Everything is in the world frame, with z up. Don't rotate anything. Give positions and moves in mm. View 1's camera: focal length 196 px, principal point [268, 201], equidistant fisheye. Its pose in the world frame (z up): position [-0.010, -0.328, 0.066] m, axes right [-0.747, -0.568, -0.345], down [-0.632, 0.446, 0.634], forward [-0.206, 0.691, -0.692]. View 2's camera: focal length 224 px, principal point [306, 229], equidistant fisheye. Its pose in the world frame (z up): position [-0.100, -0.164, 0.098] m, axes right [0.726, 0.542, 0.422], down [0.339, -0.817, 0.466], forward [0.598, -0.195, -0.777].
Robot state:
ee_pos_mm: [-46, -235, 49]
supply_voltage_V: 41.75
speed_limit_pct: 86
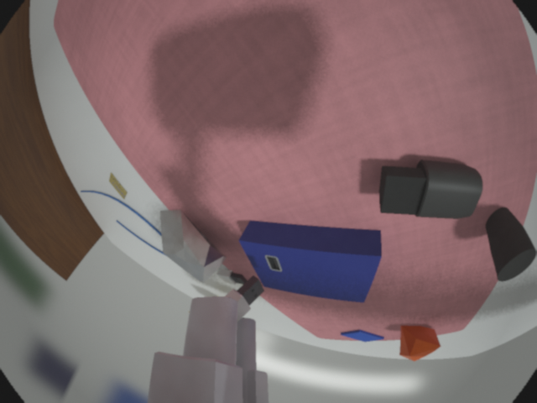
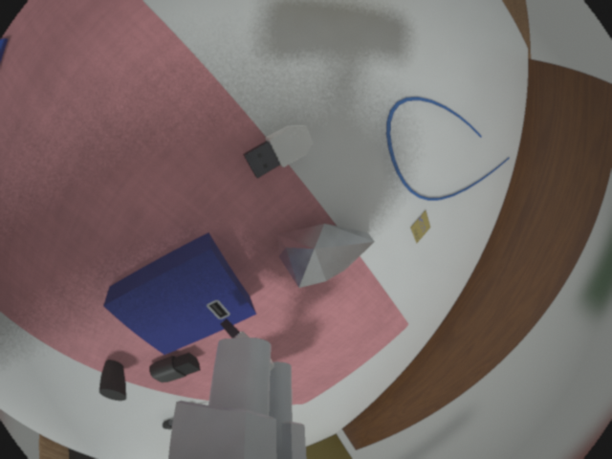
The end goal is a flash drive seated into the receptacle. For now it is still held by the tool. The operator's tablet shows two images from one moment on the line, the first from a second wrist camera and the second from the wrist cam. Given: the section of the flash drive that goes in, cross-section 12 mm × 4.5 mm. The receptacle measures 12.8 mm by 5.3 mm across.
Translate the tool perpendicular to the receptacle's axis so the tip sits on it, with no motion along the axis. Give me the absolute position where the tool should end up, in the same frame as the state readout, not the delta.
[-48, -238, 49]

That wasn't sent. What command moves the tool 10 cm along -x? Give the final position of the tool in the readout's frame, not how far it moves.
[-146, -235, 49]
